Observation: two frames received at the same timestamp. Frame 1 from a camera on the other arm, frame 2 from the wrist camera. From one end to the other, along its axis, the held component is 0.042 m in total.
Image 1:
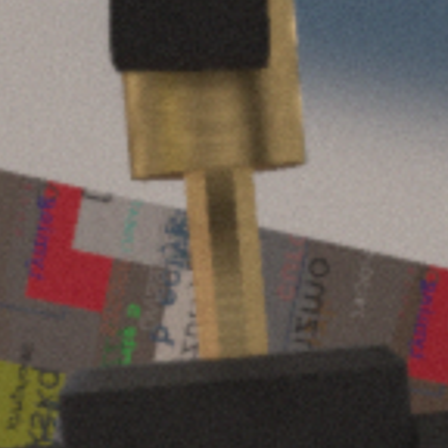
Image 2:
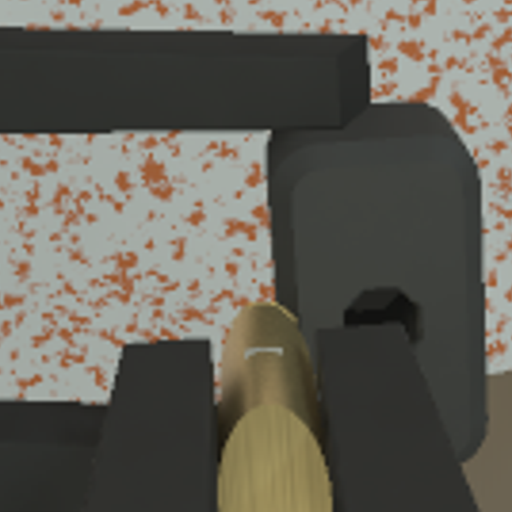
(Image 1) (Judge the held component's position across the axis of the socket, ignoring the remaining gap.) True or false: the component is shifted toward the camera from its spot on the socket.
True

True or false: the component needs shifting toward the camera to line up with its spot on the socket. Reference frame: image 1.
False
